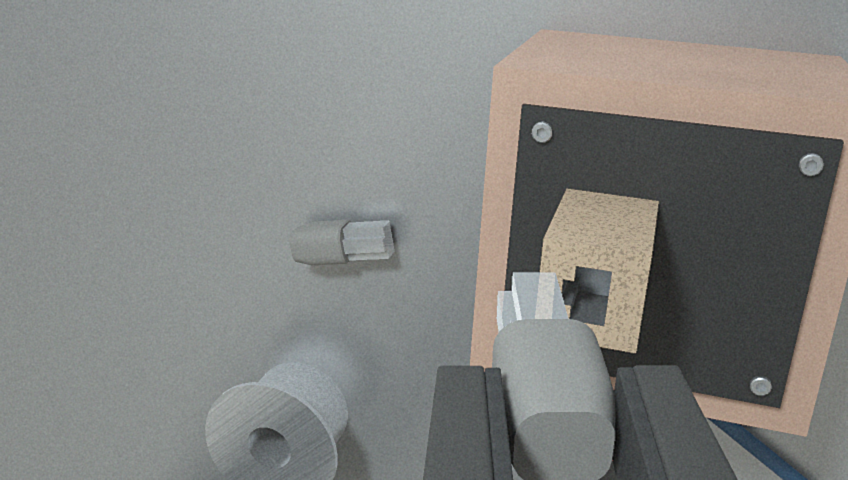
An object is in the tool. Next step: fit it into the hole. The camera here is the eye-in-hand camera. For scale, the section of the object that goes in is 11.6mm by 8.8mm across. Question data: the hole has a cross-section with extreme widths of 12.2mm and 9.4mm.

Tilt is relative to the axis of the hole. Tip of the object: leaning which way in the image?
Left
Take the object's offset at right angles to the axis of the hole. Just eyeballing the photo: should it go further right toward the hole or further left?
It should go further right.
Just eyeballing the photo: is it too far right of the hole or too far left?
It's too far left.
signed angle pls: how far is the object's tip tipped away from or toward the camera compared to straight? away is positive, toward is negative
-2°
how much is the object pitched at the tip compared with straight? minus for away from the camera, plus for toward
+2°
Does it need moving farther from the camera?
Yes.
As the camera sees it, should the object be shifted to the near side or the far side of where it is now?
the far side
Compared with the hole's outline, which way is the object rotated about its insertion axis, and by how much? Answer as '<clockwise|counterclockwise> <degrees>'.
counterclockwise 2
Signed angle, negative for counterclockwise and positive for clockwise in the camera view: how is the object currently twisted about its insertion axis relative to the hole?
-2°
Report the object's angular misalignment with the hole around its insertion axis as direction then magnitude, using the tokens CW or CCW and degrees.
CCW 2
